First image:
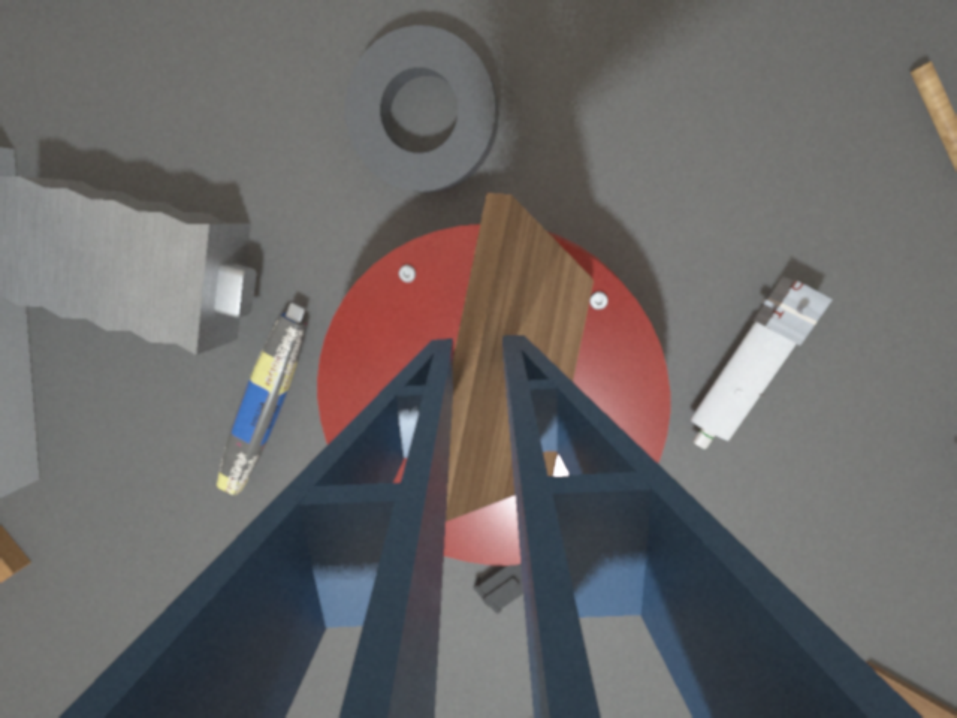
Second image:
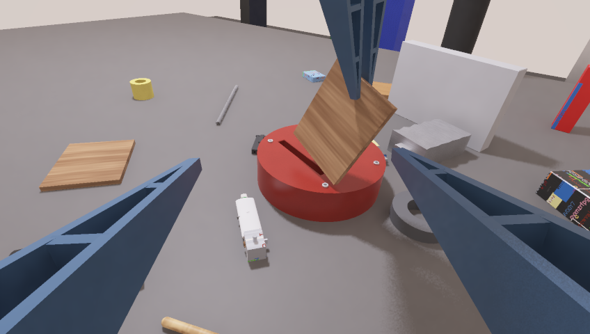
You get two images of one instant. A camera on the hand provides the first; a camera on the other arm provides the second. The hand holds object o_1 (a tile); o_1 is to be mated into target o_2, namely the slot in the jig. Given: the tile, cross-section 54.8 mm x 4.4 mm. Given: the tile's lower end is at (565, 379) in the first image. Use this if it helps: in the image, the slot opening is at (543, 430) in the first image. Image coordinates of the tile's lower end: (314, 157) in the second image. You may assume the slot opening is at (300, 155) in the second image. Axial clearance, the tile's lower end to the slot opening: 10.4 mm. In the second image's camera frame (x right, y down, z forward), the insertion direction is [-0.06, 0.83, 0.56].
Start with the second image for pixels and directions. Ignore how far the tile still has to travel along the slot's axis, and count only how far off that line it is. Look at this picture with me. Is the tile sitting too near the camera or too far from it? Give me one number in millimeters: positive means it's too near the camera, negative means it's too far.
+17 mm
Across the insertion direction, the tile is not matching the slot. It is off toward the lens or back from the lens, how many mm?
Toward the lens, 17 mm.
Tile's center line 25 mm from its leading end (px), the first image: (537, 372)
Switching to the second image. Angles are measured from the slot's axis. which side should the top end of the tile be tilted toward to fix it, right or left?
left
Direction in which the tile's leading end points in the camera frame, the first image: [0.39, 0.09, 0.92]
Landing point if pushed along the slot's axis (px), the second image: (312, 168)
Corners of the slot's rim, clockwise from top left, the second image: (278, 141), (284, 139), (327, 172), (320, 174)
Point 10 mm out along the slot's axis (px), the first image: (541, 443)
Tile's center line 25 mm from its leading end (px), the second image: (331, 131)
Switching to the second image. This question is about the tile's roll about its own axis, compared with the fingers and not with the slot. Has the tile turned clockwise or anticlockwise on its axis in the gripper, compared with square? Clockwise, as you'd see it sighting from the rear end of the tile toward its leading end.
Clockwise
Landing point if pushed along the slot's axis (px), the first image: (565, 369)
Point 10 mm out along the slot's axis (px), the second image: (301, 145)
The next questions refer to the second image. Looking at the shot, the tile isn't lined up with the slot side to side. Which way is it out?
Right
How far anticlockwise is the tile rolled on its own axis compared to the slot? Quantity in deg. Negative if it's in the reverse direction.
0
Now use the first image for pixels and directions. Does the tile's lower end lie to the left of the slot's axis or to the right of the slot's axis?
Right
